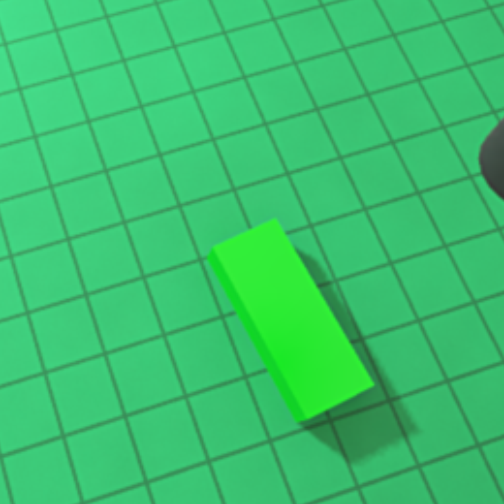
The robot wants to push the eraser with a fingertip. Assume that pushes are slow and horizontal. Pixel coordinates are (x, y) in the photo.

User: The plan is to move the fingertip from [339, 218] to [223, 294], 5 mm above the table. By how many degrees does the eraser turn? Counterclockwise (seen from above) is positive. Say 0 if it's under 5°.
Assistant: 51
